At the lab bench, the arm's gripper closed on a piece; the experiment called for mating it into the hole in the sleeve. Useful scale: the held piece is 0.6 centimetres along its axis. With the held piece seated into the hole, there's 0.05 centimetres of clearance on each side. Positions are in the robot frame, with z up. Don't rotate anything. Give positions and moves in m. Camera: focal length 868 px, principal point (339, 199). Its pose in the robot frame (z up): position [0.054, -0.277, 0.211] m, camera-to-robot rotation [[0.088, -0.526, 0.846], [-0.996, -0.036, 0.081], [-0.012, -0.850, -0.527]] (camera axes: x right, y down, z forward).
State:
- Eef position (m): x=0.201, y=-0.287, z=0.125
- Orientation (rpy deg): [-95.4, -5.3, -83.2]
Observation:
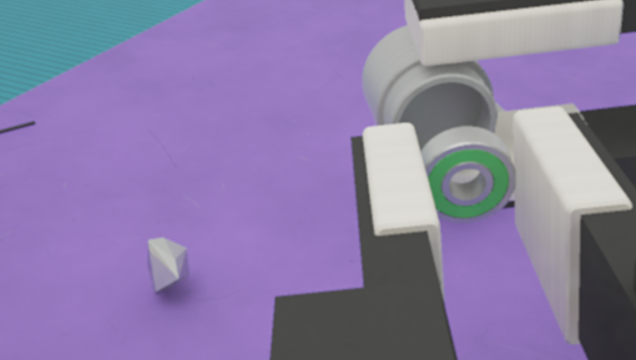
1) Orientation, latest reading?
[-95.4, -5.3, -83.2]
